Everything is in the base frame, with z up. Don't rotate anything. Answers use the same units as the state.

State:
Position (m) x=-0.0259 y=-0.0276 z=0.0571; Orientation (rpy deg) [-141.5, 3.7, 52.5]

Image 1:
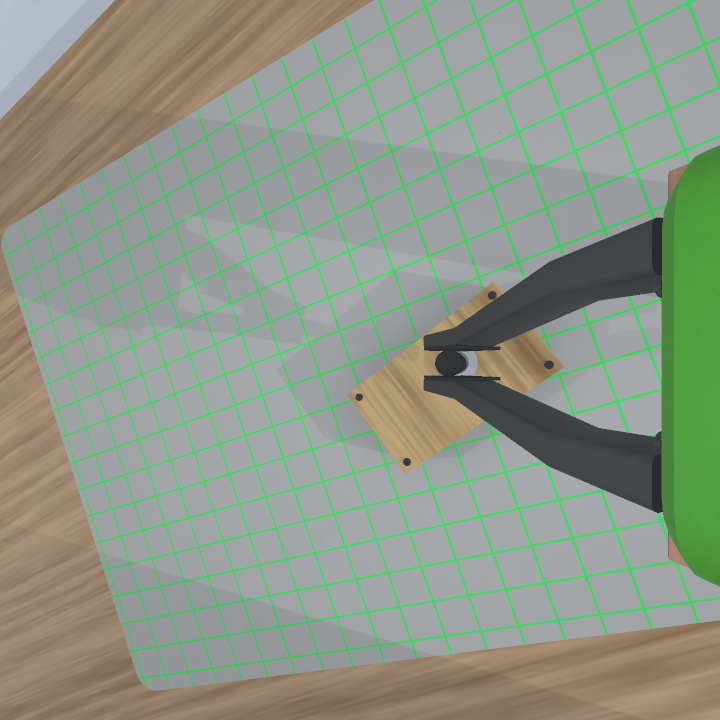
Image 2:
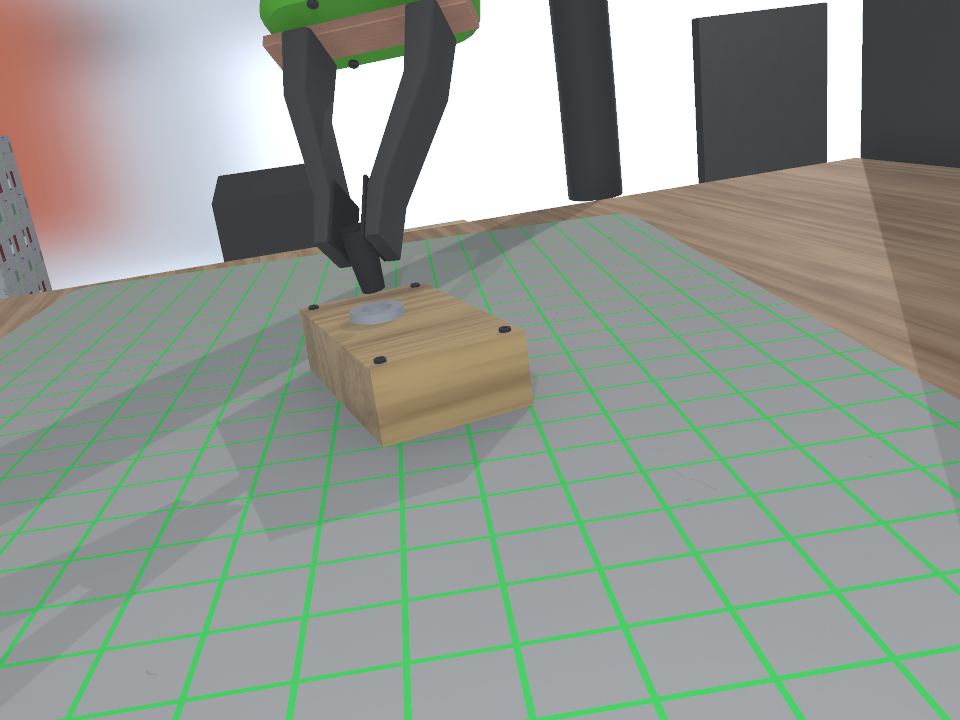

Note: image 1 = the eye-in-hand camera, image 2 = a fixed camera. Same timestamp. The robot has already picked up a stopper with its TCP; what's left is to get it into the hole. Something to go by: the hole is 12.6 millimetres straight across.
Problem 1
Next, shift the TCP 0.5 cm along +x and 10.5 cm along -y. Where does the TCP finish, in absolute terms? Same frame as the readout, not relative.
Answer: x=-0.0209 y=-0.1326 z=0.0571
